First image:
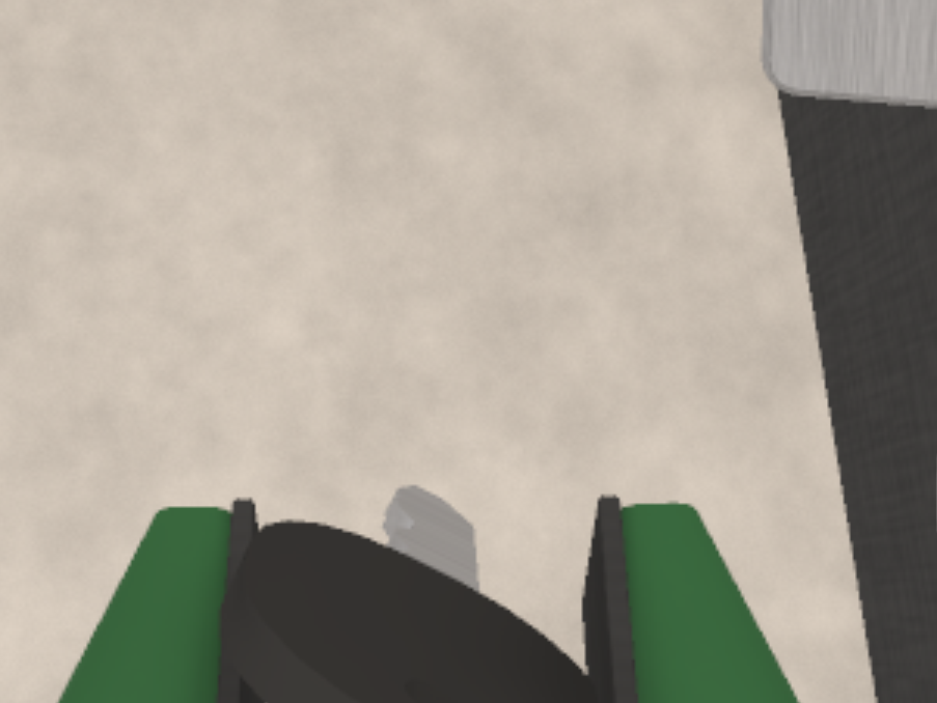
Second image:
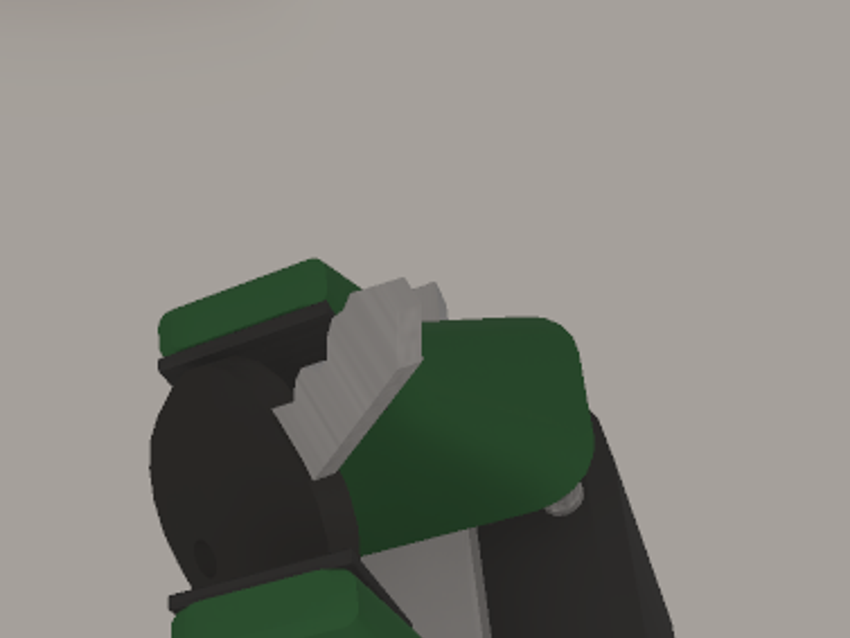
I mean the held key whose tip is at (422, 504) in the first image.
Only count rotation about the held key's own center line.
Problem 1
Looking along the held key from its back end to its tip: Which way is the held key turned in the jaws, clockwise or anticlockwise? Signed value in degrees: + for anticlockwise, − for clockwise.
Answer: -28
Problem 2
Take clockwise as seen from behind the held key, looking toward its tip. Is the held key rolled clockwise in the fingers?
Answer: yes
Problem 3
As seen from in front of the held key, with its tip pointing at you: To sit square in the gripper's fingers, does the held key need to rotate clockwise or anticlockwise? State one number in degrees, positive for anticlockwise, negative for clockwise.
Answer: -28
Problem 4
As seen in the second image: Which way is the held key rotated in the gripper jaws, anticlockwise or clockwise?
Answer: anticlockwise
